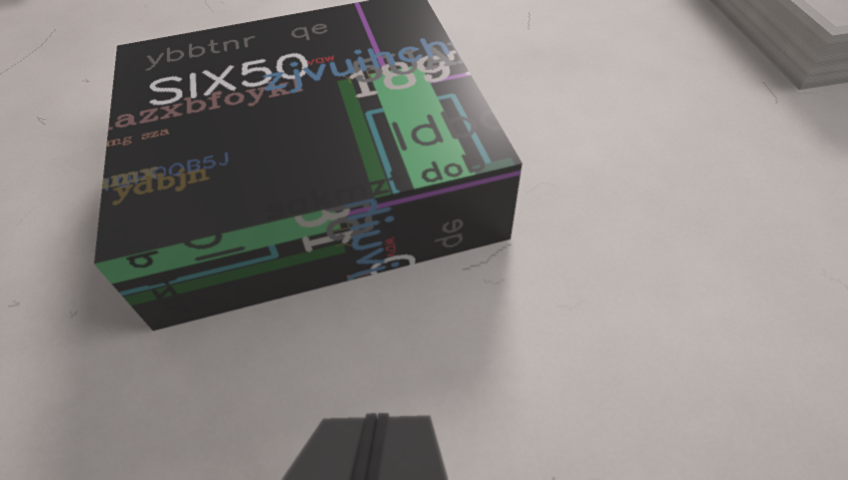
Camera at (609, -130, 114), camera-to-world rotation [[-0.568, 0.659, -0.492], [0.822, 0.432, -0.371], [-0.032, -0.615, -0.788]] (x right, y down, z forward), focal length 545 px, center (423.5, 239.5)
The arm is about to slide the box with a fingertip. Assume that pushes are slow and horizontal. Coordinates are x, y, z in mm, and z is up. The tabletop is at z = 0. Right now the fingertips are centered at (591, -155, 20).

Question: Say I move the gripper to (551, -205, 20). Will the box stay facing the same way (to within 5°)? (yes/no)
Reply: yes
